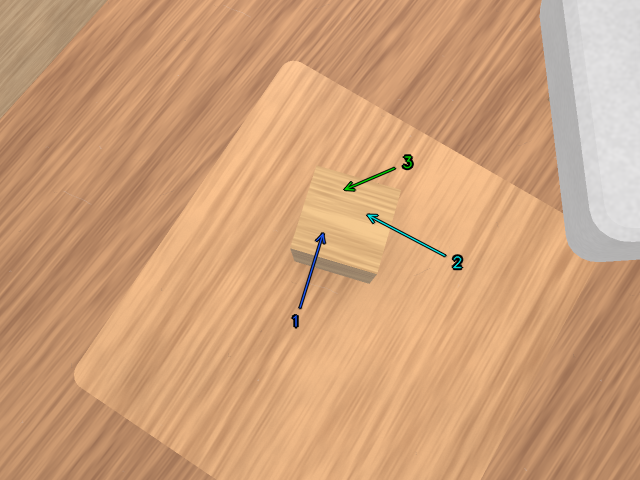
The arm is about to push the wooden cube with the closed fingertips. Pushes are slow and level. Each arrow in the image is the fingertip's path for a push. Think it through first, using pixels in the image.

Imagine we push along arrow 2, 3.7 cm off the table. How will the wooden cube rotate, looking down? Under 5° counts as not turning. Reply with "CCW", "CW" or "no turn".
Center of mass: [344, 227]
Path: [444, 255] to [368, 215]
Looking along the push, its line passes 1.6 cm right of the center of mass.
Pushing on the right turns it counterclockwise.
Answer: CCW
